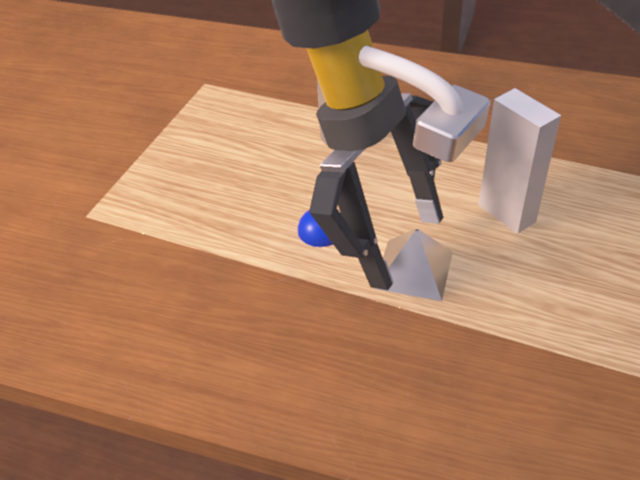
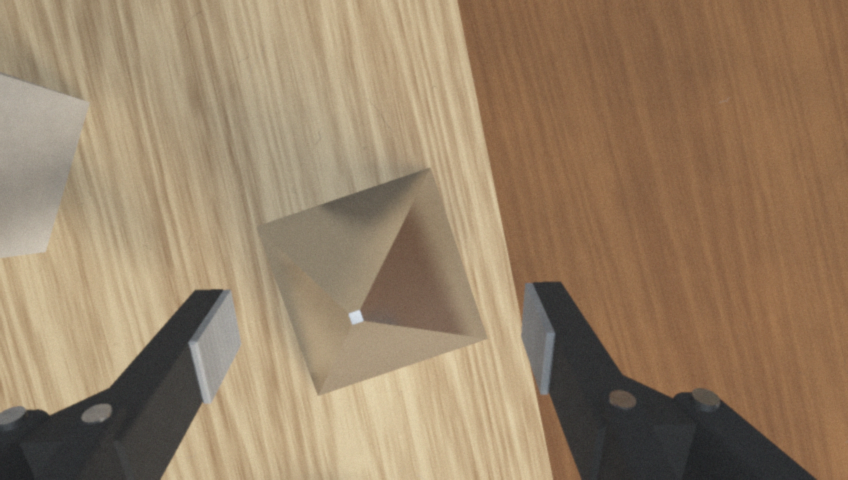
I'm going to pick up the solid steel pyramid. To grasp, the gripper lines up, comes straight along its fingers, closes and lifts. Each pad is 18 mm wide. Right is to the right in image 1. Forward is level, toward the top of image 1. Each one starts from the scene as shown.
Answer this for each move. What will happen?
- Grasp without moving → It slips out of the fingers as they lift.
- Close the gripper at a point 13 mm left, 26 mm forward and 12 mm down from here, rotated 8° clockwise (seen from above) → It slips out of the fingers as they lift.
